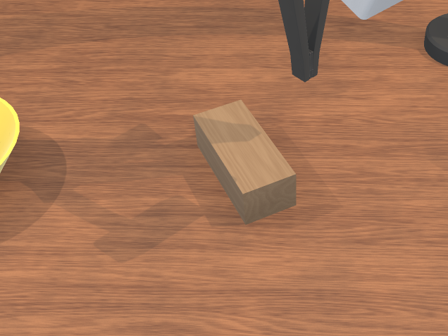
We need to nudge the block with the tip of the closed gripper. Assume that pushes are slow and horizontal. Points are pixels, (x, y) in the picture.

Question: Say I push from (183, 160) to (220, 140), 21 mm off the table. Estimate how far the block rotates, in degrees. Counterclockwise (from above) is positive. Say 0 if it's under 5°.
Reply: -23
